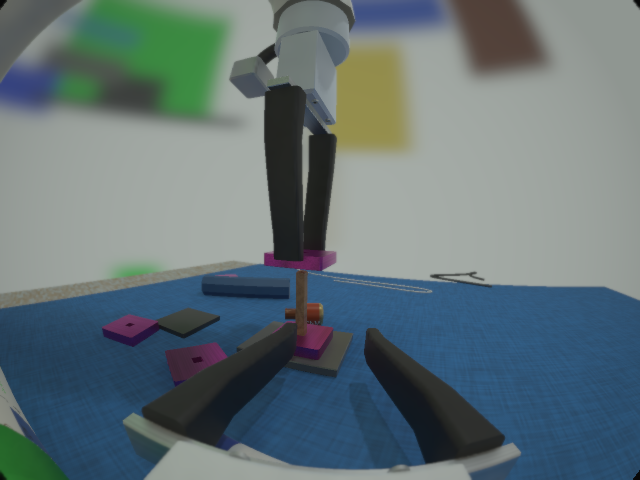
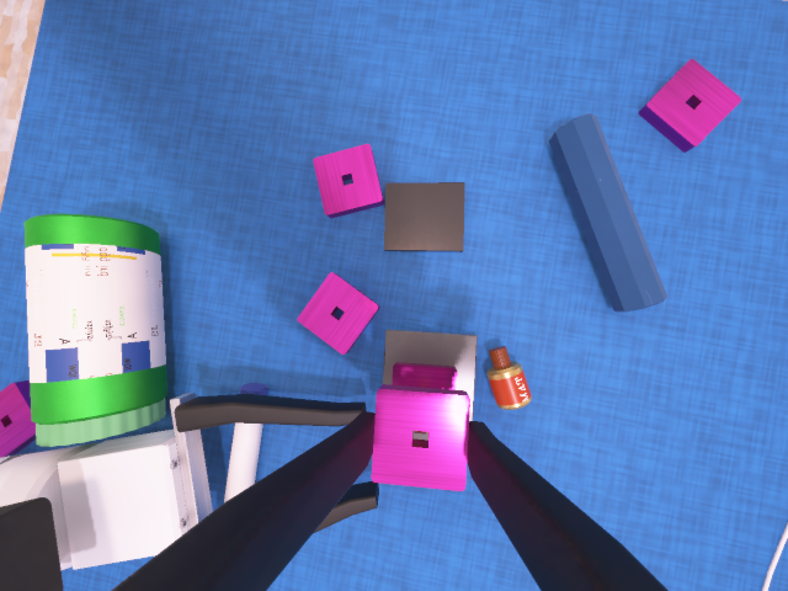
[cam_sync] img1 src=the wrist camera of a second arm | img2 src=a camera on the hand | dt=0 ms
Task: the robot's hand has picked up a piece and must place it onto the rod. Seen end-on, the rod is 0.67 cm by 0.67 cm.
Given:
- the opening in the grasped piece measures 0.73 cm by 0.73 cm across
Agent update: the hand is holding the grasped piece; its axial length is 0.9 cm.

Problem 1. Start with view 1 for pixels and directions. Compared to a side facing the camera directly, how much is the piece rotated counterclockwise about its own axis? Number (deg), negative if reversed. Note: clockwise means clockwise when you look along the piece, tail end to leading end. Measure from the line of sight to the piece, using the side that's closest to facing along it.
-21
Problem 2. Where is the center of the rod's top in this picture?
(302, 270)
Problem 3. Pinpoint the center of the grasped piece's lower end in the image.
(302, 264)
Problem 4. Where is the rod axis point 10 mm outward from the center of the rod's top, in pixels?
(302, 257)
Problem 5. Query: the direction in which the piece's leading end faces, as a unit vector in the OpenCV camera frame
[-0.03, 1.00, 0.05]
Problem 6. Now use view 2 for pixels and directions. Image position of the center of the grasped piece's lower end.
(420, 431)
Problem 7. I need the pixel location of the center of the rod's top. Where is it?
(421, 427)
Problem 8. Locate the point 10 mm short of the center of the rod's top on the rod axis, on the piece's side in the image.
(420, 435)
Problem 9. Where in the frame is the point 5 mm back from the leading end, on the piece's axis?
(420, 435)
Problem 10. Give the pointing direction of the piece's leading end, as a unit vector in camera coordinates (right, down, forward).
[0.07, 0.03, 1.00]
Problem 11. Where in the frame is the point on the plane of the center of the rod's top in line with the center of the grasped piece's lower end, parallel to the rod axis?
(421, 427)
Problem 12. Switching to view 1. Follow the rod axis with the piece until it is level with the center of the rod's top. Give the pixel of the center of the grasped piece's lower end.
(302, 270)
